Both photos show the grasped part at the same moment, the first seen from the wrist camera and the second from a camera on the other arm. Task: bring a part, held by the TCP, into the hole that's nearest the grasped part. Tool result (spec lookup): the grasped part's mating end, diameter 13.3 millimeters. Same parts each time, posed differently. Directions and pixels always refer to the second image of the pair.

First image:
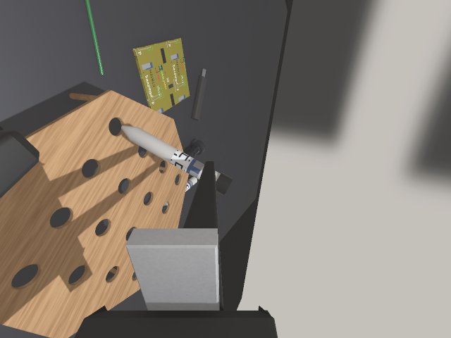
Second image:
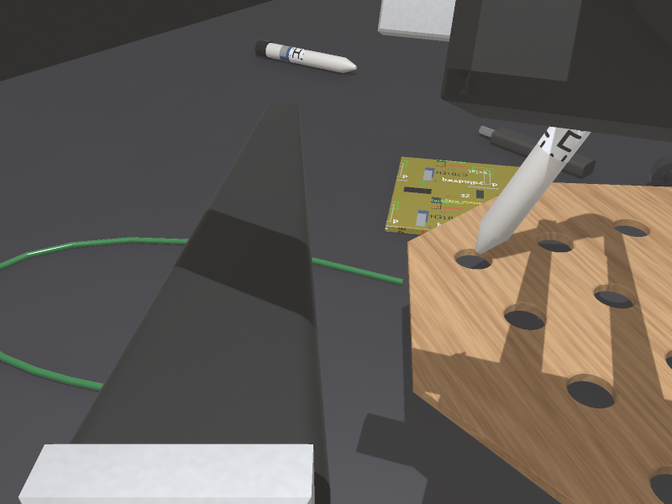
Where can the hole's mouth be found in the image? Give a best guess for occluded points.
(473, 257)
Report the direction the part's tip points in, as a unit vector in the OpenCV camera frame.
[-0.44, 0.73, 0.52]

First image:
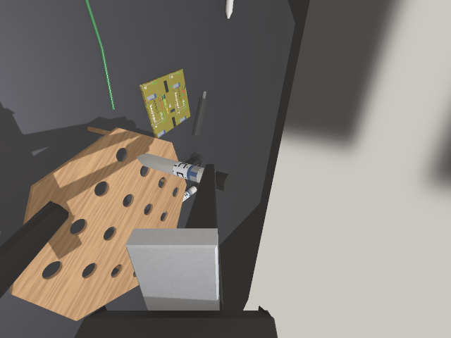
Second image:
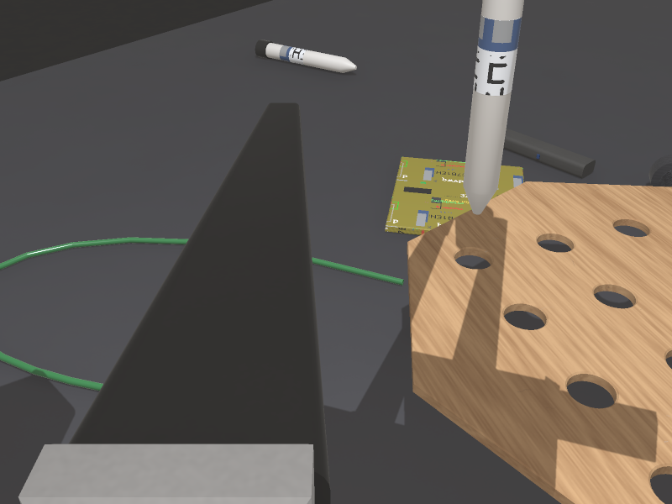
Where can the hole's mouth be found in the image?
(473, 257)
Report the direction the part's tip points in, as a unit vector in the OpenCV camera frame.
[0.01, 0.82, 0.57]

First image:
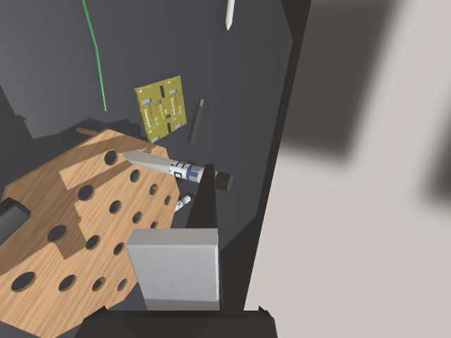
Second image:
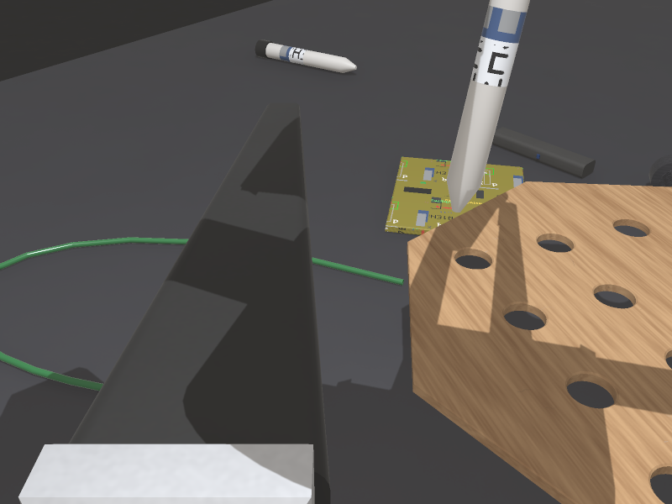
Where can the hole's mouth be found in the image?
(473, 257)
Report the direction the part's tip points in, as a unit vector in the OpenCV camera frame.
[-0.16, 0.89, 0.43]

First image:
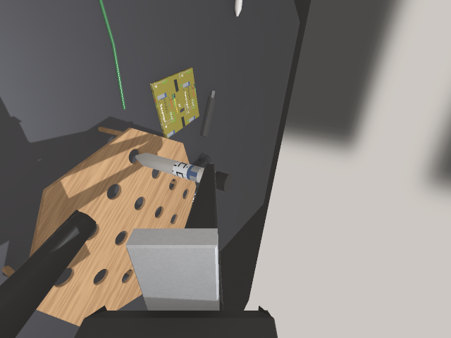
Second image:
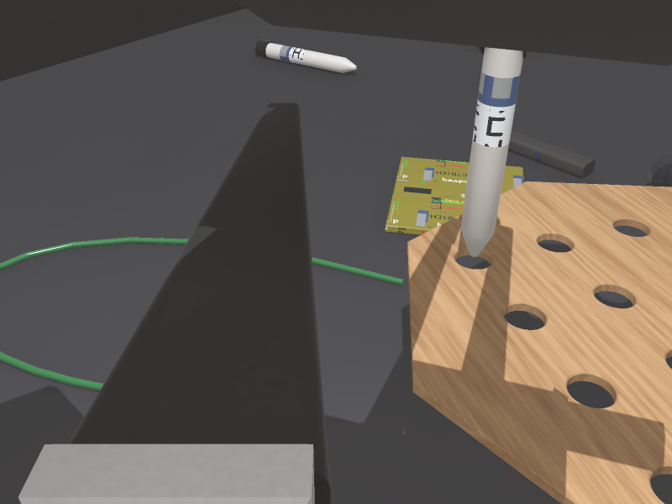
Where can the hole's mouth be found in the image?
(473, 257)
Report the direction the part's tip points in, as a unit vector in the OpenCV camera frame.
[-0.01, 0.83, 0.56]
